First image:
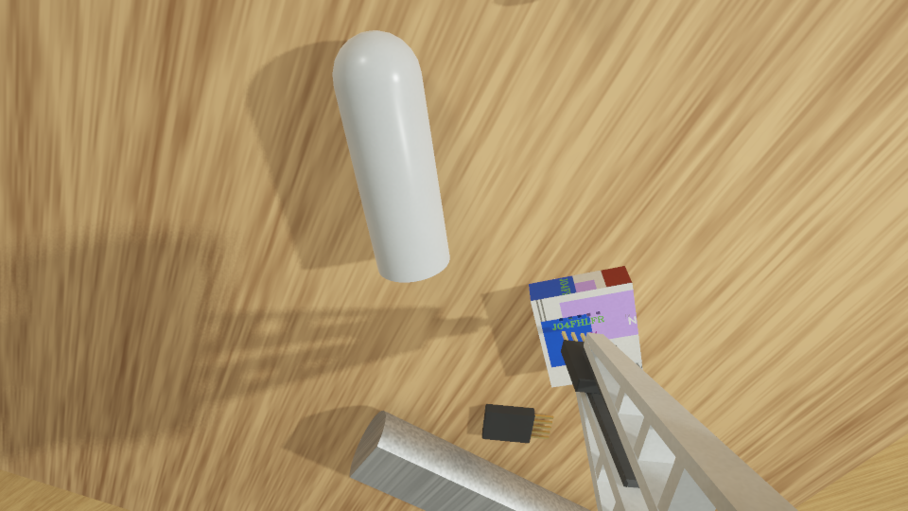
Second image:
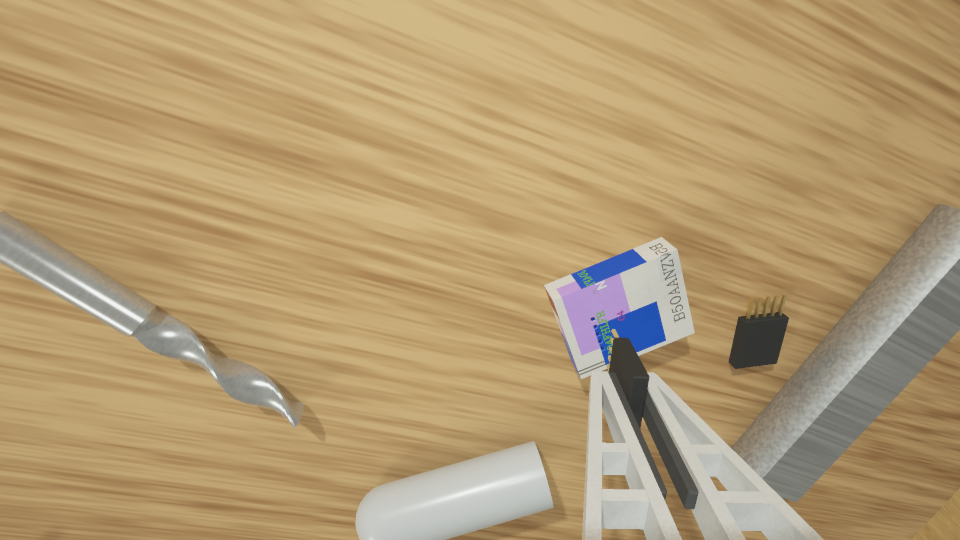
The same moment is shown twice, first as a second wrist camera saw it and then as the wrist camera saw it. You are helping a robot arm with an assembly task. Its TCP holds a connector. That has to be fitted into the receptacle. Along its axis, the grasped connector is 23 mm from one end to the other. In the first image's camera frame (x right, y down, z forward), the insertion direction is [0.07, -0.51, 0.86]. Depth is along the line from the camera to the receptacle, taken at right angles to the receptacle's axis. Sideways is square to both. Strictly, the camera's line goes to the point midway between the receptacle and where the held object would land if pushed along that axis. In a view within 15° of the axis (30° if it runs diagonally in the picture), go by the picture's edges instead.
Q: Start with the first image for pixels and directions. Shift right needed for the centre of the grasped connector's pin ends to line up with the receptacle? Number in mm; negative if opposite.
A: 0

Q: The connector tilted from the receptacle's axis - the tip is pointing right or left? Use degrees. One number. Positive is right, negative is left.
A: -7

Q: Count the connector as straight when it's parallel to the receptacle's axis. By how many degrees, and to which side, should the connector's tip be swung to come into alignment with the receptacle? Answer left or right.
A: 7 degrees, right

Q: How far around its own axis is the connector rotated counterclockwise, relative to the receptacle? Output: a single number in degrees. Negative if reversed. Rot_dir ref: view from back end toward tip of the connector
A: -22

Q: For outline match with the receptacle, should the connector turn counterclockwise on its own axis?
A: Yes

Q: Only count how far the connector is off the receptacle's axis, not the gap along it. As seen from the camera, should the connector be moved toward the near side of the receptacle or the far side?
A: near

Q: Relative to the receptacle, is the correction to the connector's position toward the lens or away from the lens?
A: Toward the lens

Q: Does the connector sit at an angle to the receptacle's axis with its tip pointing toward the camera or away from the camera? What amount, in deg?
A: Away, 7 deg
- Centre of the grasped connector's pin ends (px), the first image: (581, 334)
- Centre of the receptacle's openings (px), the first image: (579, 316)
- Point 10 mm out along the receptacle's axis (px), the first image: (585, 340)
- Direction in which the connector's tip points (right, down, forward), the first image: [-0.01, -0.38, 0.92]
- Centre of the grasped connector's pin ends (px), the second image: (610, 348)
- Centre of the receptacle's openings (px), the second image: (598, 334)
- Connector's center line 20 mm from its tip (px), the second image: (632, 396)
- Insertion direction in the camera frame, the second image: [-0.16, -0.43, 0.89]
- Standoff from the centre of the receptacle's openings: 6 mm
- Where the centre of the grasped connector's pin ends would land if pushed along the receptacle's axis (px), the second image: (601, 334)
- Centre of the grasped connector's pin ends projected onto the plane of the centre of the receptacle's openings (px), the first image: (578, 319)
